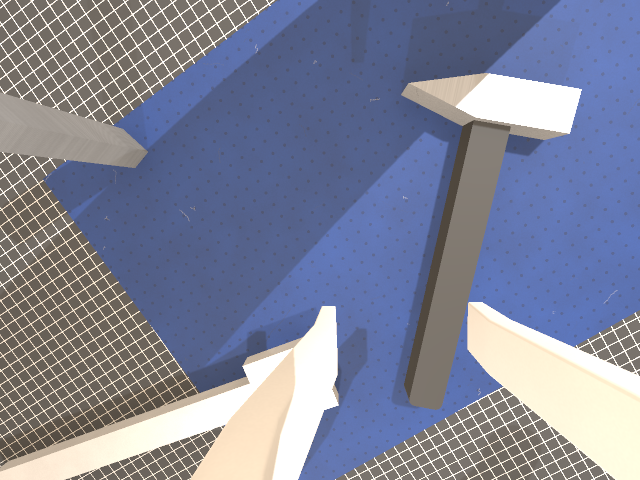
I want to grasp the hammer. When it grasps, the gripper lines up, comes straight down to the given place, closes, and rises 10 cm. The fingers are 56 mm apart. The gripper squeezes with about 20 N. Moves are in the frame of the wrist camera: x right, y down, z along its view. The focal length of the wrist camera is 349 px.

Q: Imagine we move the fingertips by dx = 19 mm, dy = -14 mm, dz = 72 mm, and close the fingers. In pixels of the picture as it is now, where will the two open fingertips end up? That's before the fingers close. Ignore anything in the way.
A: [360, 279] and [449, 276]

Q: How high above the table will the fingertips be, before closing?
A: 9 mm

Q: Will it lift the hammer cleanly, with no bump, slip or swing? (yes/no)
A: no

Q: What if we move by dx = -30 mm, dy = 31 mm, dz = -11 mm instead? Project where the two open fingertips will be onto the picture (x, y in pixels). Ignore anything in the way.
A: [263, 414] and [403, 412]

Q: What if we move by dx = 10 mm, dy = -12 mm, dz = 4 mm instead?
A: [358, 300] and [486, 297]

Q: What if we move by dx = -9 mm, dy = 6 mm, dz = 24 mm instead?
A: [315, 329] and [428, 326]

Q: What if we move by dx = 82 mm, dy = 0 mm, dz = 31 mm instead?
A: [489, 314] and [600, 311]

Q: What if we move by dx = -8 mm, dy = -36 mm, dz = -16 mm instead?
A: [316, 247] and [463, 242]

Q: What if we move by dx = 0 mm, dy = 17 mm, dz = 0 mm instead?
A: [336, 369] and [467, 367]

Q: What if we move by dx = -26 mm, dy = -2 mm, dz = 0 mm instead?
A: [276, 324] and [406, 321]

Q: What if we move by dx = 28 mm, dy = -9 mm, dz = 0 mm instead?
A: [401, 309] and [533, 306]
